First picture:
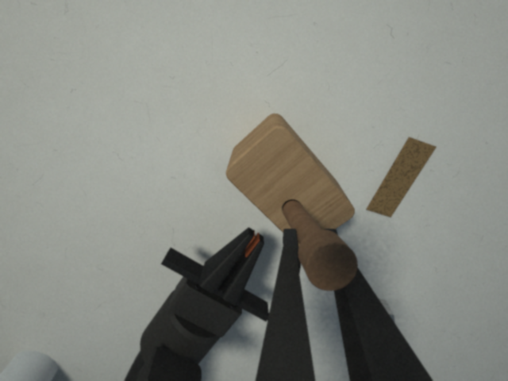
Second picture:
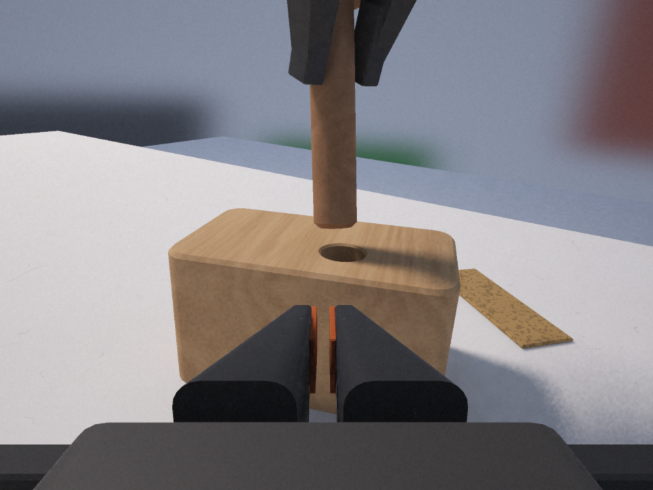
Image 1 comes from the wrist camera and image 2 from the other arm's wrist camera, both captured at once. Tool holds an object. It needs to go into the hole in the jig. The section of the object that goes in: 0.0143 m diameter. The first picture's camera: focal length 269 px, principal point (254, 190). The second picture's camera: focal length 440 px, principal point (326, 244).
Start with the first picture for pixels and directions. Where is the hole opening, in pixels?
(292, 208)

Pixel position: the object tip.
(292, 209)

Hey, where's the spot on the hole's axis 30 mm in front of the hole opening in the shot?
(297, 231)

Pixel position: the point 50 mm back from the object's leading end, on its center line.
(310, 235)

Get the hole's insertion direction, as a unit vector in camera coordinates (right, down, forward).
[0.02, -0.43, 0.90]

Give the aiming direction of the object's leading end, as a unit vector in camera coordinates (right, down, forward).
[-0.05, -0.21, 0.98]

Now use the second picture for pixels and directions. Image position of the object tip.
(335, 227)

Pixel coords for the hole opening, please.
(343, 252)

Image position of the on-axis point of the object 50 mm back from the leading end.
(332, 67)

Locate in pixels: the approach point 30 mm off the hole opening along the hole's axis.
(348, 161)

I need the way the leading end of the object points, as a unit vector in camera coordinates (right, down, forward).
[0.02, 0.99, 0.14]

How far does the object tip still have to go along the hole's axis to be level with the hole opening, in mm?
7.7 mm

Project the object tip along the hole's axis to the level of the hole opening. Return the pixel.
(334, 248)

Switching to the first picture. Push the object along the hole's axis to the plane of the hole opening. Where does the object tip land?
(291, 204)

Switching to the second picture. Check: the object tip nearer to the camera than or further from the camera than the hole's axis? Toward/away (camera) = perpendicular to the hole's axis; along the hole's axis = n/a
further

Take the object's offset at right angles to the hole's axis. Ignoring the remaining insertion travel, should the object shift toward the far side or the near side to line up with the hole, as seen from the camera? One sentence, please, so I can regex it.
It should shift toward the near side.

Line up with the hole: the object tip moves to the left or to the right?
right

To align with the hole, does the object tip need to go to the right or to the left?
right

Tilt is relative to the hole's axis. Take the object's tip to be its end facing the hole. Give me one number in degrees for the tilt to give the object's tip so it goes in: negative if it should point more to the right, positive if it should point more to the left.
+5°

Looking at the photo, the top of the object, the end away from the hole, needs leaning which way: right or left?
right

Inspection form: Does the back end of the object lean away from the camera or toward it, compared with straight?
The back end leans 13° away from the camera.

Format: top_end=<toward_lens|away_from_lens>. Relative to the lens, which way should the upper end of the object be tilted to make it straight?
top_end=toward_lens
